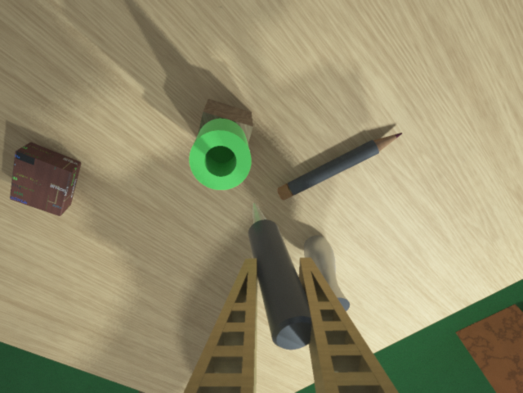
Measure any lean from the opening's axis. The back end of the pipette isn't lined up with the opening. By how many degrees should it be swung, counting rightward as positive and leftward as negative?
-4°
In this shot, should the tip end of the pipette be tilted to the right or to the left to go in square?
It should be tilted to the right.
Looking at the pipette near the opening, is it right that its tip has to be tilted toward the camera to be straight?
No
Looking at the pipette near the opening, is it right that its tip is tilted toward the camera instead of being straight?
Yes
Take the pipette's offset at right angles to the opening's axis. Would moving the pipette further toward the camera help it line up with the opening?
Yes
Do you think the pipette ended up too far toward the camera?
No
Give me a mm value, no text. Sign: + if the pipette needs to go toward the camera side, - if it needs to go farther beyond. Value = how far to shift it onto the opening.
18.4
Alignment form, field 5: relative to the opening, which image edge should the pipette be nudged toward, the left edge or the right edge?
Left edge
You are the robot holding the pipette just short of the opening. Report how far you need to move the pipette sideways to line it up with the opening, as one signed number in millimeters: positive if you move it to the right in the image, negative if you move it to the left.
-14.1 mm
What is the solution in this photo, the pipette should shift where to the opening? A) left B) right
A
